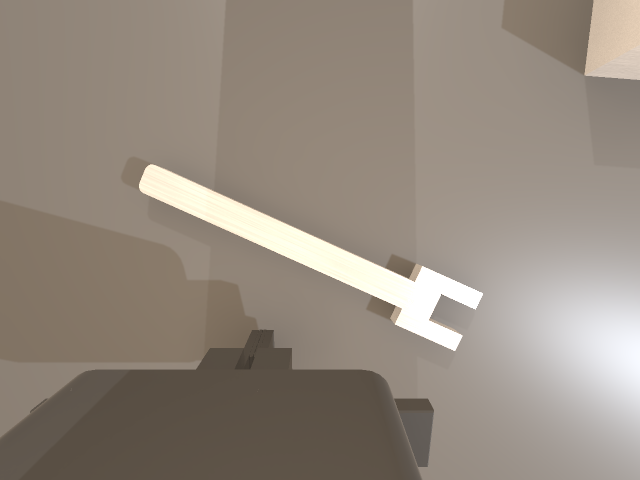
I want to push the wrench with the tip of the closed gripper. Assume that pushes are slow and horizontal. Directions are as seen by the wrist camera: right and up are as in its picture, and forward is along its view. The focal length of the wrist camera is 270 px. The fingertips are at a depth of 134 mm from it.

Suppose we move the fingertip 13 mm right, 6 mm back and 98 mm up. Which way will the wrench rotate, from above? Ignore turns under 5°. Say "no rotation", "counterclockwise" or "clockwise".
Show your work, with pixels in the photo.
The push goes from (264, 350) to (289, 150).
In the photo, it goes mostly up.
The center of mass is at (324, 256).
The push's line passes left of the center of mass.
Pushing up, left of the center of mass, turns it clockwise.
Answer: clockwise

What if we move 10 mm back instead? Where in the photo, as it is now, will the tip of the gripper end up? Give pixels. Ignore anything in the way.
(259, 358)

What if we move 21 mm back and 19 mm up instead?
(253, 325)
